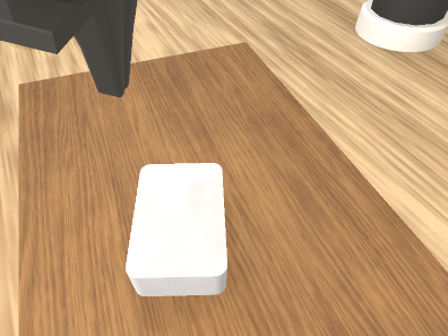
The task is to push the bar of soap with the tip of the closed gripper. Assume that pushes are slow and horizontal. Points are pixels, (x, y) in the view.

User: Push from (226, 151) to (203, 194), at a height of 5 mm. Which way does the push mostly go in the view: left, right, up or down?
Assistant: down

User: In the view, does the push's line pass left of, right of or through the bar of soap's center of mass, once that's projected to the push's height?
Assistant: Through it

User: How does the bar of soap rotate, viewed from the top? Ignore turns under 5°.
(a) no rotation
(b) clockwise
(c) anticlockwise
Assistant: a
